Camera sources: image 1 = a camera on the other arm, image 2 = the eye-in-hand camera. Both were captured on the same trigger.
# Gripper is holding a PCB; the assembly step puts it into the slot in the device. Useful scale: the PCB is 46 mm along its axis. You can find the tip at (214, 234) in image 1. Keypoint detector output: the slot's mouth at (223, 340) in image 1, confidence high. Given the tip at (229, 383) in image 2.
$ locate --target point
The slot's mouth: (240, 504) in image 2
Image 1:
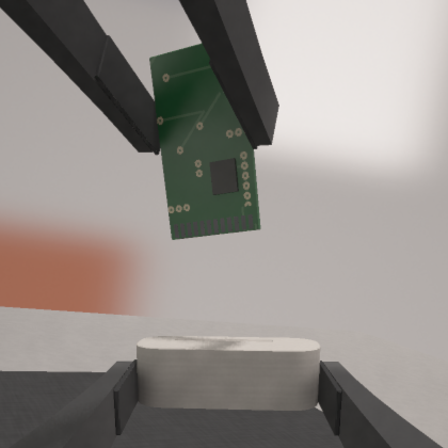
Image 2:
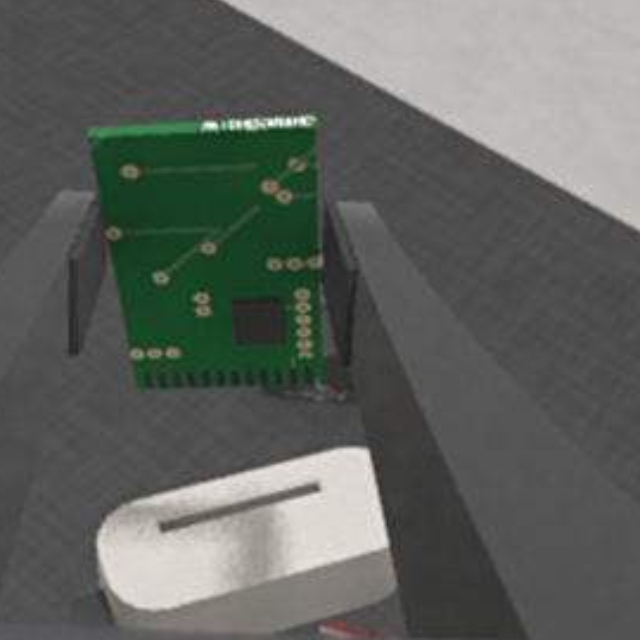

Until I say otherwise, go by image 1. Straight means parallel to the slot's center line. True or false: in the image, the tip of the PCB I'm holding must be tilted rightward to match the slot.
False
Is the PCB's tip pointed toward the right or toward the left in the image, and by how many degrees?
Toward the right, 6°
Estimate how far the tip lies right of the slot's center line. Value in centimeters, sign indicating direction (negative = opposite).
-0.2
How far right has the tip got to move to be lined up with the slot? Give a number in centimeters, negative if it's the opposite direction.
0.2
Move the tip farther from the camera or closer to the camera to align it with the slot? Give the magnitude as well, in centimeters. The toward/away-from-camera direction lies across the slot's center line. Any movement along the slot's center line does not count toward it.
0.1 cm closer
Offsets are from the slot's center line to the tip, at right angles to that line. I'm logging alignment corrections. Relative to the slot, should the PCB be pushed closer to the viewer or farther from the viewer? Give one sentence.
It should be pushed closer to the viewer.
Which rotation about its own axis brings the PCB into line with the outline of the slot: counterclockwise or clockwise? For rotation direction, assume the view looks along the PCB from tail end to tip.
counterclockwise
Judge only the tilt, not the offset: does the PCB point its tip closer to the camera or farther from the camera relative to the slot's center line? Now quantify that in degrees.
1 degree closer
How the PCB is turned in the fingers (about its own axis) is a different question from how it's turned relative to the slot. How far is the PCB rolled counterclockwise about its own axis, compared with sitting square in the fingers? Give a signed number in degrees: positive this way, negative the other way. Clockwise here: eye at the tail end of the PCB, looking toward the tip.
0
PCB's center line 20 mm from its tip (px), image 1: (206, 155)
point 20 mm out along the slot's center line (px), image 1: (224, 267)
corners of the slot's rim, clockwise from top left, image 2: (157, 520), (316, 479), (321, 489), (161, 531)
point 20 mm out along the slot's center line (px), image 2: (246, 423)
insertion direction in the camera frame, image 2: [-0.03, 0.72, 0.69]
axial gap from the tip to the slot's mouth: 2.8 cm
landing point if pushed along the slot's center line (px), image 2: (223, 504)
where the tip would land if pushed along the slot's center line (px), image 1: (215, 339)
